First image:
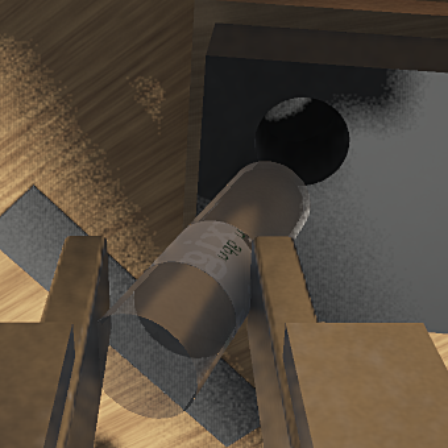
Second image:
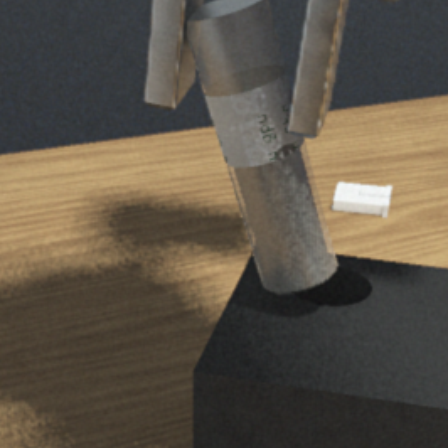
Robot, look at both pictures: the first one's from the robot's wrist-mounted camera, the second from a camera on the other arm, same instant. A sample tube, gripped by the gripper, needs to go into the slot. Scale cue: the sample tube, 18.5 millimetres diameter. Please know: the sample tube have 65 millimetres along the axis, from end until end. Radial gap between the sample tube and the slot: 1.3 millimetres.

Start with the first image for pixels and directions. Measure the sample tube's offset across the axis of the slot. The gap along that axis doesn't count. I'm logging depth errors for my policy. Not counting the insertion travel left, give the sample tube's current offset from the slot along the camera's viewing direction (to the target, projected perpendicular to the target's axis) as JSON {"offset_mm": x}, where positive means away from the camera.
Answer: {"offset_mm": 9.8}
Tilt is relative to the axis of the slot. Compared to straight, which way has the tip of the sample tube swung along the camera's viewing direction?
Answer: Away from the camera
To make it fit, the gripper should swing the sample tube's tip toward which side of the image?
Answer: Left
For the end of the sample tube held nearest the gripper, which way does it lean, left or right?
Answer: left
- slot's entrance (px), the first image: (301, 142)
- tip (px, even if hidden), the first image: (270, 198)
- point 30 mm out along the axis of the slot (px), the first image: (309, 199)
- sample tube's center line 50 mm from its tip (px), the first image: (180, 315)
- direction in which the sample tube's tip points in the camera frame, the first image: [0.40, -0.40, 0.82]
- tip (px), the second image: (300, 277)
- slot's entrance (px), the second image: (330, 285)
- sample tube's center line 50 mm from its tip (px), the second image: (243, 74)
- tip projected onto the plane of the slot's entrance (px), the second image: (299, 303)
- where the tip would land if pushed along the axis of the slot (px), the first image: (270, 185)
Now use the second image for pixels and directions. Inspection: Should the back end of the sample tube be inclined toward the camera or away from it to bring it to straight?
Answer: The back end should be inclined 2° toward the camera.
